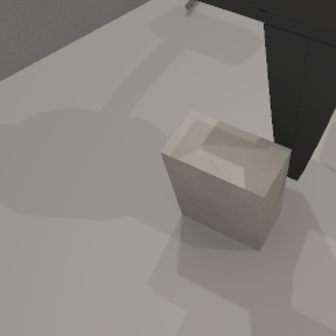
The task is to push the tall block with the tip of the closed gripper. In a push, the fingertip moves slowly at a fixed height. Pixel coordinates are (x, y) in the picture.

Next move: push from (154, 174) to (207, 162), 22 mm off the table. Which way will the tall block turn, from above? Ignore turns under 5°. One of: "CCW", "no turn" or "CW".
CW
